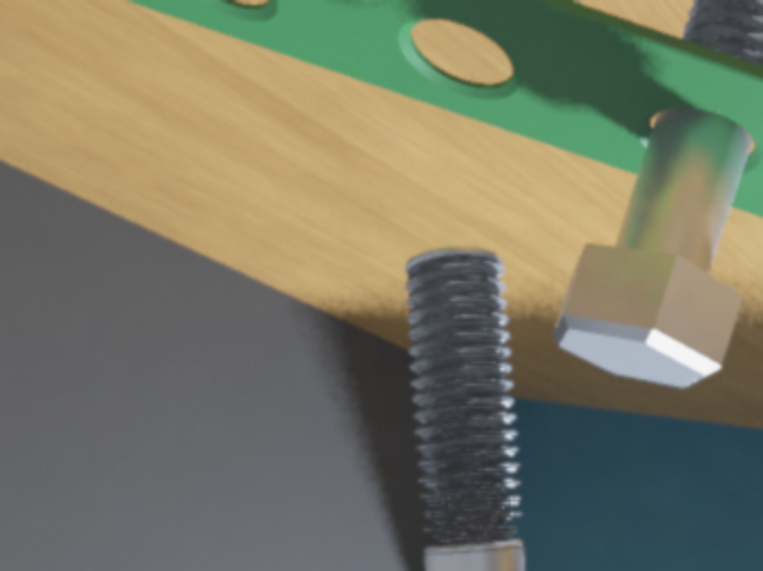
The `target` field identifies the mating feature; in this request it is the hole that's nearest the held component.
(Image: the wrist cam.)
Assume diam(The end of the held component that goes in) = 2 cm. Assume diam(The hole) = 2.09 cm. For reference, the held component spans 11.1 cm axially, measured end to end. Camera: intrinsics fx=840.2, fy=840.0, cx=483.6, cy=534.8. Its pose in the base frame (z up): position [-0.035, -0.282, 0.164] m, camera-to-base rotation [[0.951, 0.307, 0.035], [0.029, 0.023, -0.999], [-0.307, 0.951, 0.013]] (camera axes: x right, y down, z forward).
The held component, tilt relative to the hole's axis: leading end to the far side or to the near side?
Far side
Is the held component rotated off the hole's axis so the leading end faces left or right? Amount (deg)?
22° left
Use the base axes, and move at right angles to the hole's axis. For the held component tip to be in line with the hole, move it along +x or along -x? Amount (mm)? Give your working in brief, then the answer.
Move right ≈ -10.7 mm, along [0.99, -0.13, 0.00]
Move to the far side ≈ 1.0 mm, along [-0.13, -0.99, 0.00]
x: -10.7 × 0.99 + 1.0 × -0.13 = -10.7 mm
So: 10.7 mm -x
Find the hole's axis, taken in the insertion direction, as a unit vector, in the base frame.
[0.00, 0.00, -1.00]
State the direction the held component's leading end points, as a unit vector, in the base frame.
[-0.37, -0.02, -0.93]
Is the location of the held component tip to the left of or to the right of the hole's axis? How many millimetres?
10.7 mm right
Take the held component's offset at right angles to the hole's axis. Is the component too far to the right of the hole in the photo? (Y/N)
Y
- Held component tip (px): [453, 261]
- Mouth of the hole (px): [459, 61]
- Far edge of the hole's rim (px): [453, 86]
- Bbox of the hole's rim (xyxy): [408, 26, 510, 93]
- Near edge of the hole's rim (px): [466, 33]
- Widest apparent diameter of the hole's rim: 110 px
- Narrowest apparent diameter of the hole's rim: 54 px
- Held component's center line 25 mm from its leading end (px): [462, 389]
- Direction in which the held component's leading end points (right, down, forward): [-0.07, -1.00, -0.01]
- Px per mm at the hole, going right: 5.3
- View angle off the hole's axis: 63°
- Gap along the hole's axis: 37.1 mm
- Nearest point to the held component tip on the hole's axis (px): [401, 243]
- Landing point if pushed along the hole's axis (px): [511, 81]
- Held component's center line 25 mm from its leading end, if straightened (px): [414, 383]
